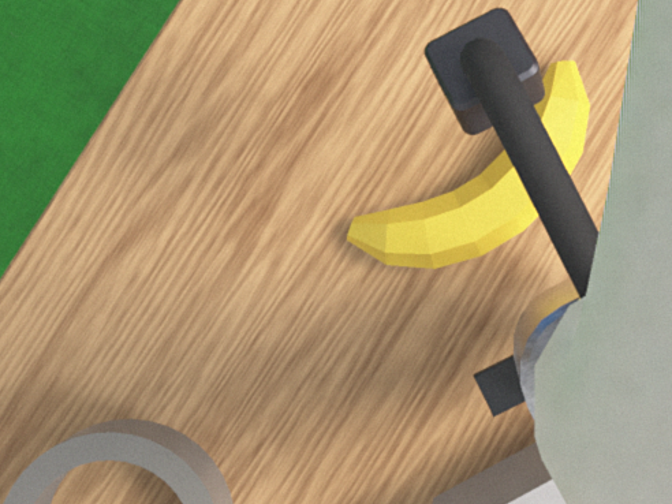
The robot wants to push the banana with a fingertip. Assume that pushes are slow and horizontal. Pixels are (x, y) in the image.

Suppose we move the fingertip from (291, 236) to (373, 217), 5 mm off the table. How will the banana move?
It slides along with almost no turn.
